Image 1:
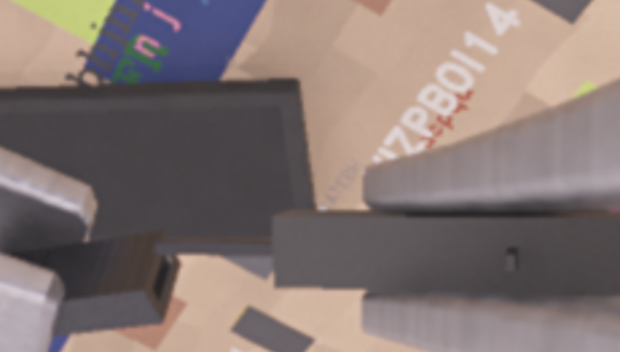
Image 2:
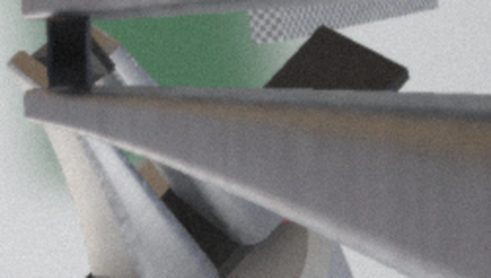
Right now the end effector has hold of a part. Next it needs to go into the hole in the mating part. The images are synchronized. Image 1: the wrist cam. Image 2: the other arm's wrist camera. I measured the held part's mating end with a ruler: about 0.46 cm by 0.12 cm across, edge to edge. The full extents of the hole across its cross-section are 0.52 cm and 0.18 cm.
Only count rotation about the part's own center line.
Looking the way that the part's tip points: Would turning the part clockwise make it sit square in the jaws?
yes
